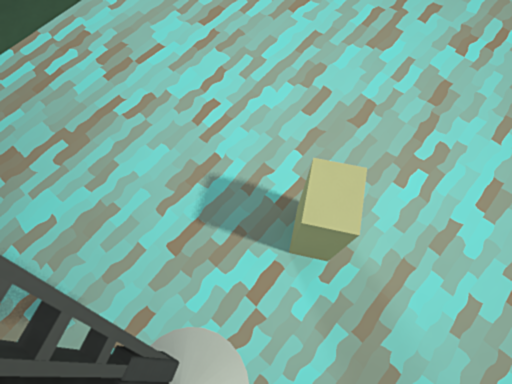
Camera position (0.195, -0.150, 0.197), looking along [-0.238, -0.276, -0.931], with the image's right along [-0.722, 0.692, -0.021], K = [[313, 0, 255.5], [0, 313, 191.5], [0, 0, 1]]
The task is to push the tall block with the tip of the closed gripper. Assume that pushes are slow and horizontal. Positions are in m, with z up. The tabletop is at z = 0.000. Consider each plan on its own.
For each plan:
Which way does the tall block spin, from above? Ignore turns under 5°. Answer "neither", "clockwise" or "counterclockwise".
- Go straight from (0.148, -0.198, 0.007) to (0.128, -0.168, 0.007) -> clockwise
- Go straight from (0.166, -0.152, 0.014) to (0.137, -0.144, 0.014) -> counterclockwise
